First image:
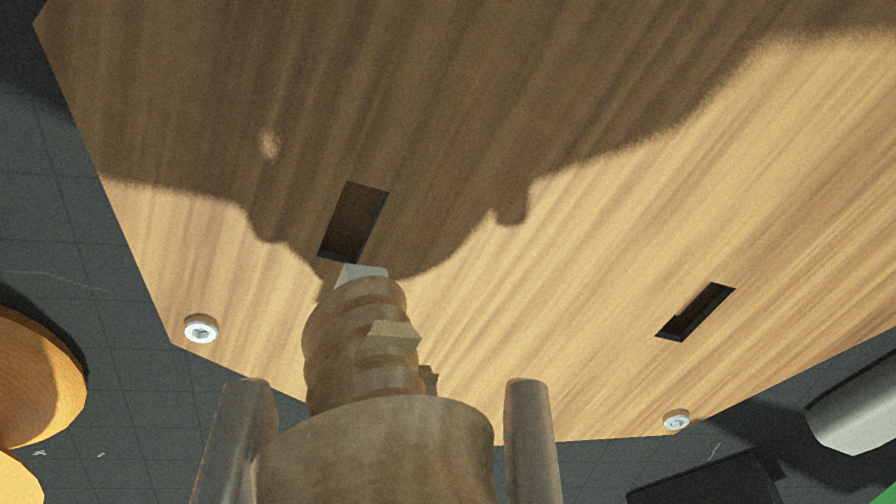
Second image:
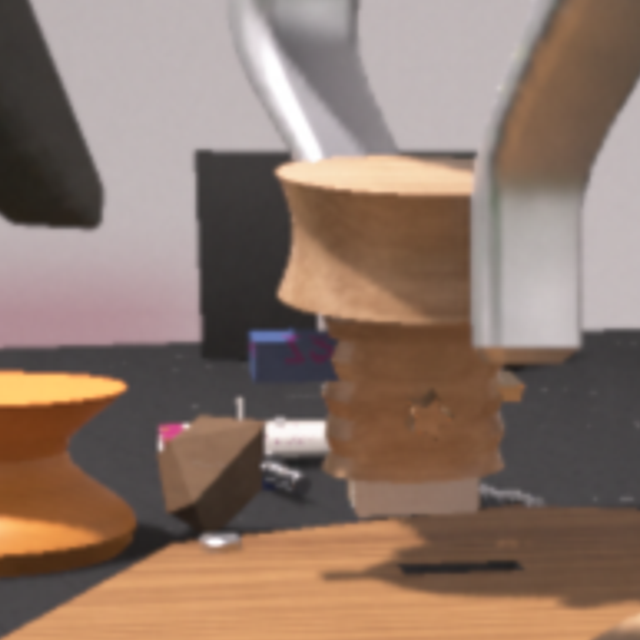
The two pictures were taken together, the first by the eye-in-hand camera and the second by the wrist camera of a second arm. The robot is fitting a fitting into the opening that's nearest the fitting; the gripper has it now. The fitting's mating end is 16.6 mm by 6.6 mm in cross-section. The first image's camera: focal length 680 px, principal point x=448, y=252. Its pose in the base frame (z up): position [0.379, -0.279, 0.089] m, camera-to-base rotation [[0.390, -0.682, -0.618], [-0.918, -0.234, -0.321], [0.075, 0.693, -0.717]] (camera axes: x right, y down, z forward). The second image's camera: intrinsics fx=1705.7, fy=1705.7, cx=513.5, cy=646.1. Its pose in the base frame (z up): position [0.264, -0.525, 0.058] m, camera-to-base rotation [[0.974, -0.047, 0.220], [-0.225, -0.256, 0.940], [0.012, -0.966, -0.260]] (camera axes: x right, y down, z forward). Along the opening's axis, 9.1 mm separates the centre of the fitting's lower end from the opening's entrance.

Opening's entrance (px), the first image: x=351, y=225
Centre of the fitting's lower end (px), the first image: x=349, y=298
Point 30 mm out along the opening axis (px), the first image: x=344, y=381
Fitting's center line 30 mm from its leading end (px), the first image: x=375, y=479
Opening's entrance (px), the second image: x=461, y=567
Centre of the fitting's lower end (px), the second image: x=413, y=506
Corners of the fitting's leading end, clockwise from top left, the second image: x=351, y=501, x=466, y=497, x=475, y=512, x=358, y=516
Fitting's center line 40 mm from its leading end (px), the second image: x=417, y=203
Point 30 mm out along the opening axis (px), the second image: x=462, y=347
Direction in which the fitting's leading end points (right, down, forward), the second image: [-0.04, 0.92, 0.40]
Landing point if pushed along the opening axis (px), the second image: x=413, y=572
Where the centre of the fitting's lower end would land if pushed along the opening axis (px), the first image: x=351, y=258
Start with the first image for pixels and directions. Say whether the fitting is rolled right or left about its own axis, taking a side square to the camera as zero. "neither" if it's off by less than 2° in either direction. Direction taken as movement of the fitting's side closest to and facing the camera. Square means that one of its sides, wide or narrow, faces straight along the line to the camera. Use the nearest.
Right
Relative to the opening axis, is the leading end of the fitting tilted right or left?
Left
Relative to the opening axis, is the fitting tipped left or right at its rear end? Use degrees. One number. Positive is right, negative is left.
8
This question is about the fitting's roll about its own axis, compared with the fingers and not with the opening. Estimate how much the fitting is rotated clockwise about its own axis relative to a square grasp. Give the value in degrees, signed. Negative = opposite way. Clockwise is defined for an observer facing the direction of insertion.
23
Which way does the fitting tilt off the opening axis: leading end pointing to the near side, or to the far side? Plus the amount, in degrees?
Near side, 3°
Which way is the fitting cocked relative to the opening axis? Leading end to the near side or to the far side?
Near side
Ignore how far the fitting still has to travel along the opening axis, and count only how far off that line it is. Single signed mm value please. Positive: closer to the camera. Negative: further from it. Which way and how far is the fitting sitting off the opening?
-7.4
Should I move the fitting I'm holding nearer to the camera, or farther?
I should move it nearer.
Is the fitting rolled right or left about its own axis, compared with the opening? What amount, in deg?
0°
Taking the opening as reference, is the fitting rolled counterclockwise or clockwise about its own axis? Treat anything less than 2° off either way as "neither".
neither
